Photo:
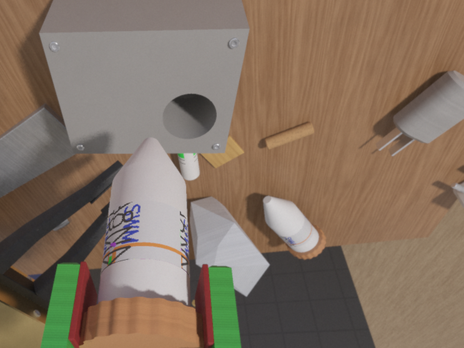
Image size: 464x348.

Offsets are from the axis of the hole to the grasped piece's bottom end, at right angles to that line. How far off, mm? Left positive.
18.1 mm

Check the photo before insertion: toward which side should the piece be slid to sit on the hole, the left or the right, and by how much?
The right, 18.1 mm

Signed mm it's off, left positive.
18.1 mm

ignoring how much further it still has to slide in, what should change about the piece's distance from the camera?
make it farther

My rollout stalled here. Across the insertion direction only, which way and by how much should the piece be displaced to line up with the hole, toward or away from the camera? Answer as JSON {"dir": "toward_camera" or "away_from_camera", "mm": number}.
{"dir": "away_from_camera", "mm": 18.7}

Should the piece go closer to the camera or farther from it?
Farther
